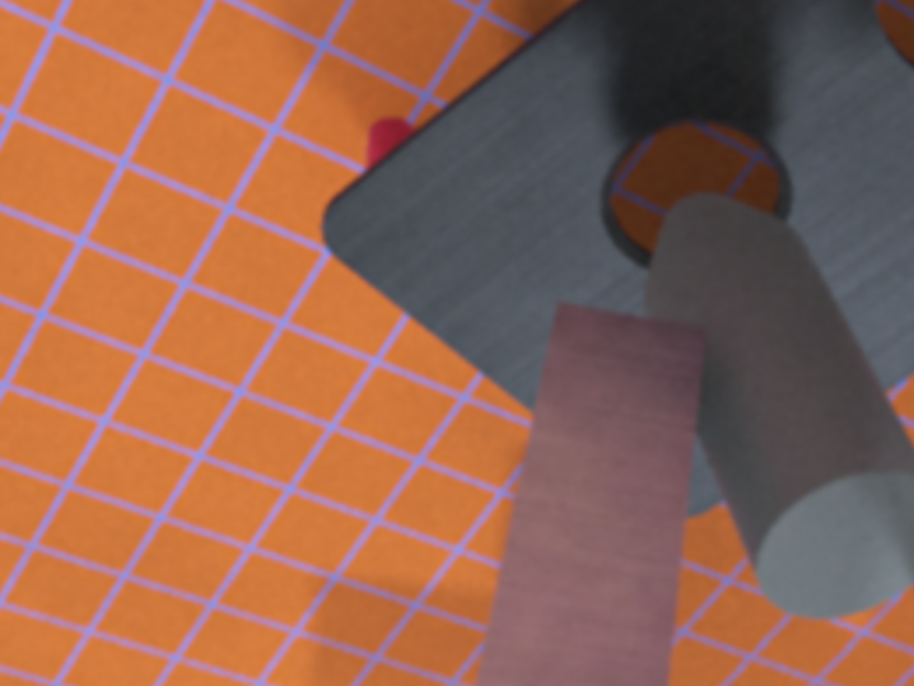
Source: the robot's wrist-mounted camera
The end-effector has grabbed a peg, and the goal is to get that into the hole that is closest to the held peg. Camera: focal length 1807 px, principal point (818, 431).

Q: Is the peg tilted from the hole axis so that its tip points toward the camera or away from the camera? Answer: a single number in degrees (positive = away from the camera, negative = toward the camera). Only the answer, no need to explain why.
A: -2
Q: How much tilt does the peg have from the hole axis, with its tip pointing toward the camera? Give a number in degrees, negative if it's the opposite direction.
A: +2
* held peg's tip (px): (699, 224)
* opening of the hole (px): (697, 201)
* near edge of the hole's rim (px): (685, 129)
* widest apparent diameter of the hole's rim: 169 px
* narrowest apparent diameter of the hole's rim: 140 px
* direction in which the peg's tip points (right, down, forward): [-0.32, -0.65, 0.69]
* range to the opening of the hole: 17.2 cm
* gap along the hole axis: 4 mm
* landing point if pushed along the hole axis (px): (696, 201)
